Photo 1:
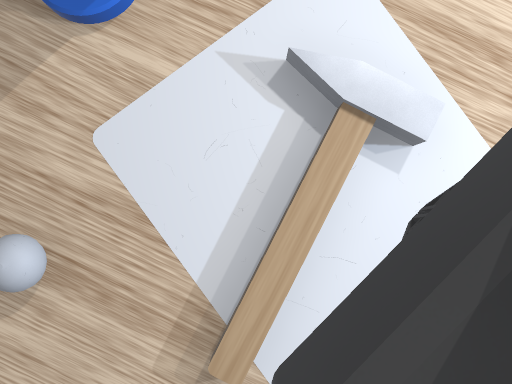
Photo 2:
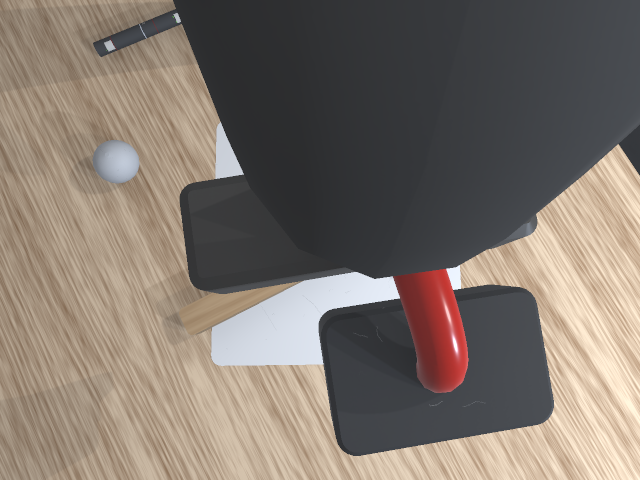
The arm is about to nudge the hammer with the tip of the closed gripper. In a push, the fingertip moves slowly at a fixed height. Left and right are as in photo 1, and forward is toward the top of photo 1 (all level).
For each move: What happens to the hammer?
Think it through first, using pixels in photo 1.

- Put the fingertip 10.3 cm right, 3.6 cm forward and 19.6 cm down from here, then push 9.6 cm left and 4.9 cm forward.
Center of mass: (362, 112)
Path: (468, 167) to (345, 104)
The line of the push goes through the center of mass.
That leaves almost no lever to turn it.
Answer: It slides along with almost no turn.
